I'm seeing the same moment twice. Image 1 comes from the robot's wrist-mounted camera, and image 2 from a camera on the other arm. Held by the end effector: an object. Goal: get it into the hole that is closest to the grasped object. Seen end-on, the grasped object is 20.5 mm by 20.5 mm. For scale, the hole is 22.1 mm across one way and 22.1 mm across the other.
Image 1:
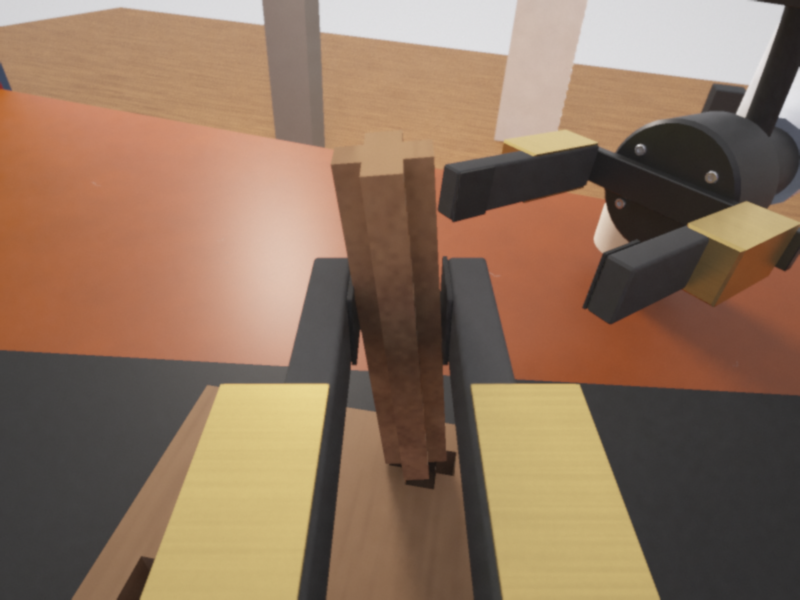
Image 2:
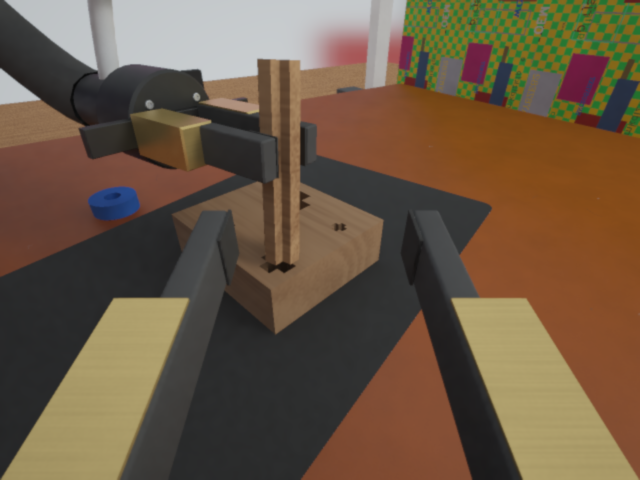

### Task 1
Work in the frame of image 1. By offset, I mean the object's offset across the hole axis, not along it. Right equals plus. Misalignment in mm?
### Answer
-3 mm
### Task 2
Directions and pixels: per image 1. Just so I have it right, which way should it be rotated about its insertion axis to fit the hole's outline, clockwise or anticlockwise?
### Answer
Clockwise
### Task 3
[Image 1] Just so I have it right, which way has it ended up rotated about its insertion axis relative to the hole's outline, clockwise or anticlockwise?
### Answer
Anticlockwise
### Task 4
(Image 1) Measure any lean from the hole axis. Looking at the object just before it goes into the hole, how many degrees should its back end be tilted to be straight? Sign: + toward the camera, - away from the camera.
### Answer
-4°
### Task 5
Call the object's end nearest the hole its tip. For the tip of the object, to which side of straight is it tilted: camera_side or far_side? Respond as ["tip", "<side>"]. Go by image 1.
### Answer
["tip", "far_side"]
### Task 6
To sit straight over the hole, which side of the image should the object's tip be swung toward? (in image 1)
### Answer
Left
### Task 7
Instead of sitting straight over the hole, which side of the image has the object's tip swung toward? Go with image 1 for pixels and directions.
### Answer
Right
